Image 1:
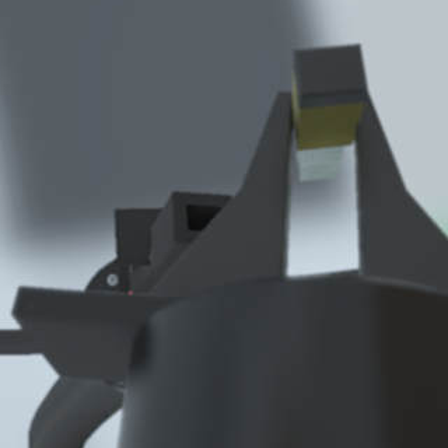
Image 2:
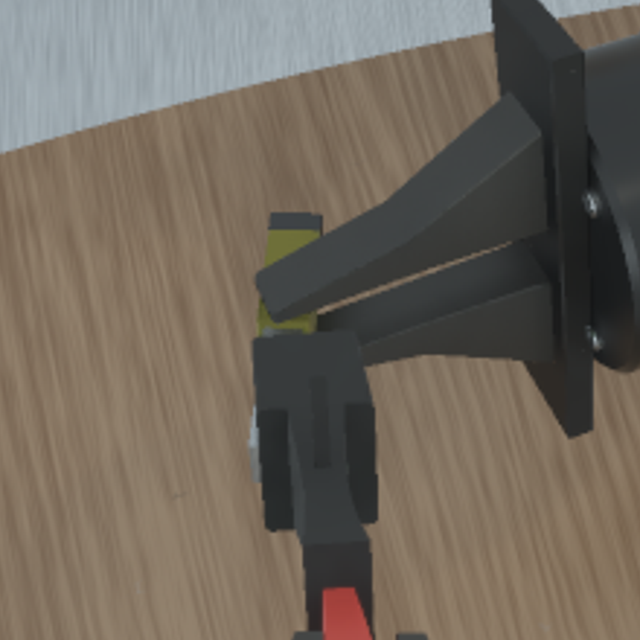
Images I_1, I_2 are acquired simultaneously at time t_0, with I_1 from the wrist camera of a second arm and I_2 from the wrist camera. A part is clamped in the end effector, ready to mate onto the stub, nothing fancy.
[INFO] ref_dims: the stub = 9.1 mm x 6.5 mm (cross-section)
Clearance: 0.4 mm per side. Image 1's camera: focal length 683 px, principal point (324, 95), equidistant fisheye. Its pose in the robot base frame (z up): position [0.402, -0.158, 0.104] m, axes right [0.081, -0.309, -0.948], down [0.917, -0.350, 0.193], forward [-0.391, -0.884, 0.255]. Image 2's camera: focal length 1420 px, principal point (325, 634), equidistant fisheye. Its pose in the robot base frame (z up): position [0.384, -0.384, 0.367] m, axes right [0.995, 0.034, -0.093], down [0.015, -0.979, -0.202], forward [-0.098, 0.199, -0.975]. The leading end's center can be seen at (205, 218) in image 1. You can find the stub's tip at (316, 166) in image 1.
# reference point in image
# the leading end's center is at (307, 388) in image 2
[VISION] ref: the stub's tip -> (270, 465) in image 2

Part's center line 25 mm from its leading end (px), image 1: (180, 250)
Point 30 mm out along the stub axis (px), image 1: (312, 197)
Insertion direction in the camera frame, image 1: [0.05, -0.40, -0.92]
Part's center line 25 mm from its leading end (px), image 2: (318, 469)
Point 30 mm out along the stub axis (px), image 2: (253, 621)
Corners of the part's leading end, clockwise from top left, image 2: (250, 336), (356, 328), (361, 439), (259, 447)
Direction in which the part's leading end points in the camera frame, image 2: [-0.07, -0.55, 0.83]
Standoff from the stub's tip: 10.1 mm
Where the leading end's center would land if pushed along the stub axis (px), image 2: (312, 337)
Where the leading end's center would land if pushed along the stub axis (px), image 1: (200, 208)

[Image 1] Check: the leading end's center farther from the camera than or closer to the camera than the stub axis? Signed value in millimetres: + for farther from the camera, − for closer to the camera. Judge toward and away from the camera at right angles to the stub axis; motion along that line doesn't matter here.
-6.7

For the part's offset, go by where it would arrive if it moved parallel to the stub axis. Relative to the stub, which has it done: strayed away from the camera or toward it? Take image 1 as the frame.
toward

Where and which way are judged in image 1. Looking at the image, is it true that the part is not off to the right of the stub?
Yes

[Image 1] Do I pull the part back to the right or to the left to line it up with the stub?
right

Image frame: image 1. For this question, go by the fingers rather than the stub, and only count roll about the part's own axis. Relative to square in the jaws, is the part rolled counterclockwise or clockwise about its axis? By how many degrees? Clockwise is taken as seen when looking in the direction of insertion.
2° counterclockwise

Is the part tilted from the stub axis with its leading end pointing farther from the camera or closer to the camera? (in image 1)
Farther

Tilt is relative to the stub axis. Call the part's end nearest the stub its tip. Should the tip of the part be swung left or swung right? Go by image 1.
It should be swung left.

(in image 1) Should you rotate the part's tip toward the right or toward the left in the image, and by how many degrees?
Toward the left, 24°

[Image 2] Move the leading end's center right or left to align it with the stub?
Left

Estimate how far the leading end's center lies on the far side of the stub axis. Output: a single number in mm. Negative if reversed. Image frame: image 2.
-30.1

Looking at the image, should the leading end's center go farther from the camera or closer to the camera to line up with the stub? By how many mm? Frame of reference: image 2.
30.1 mm farther
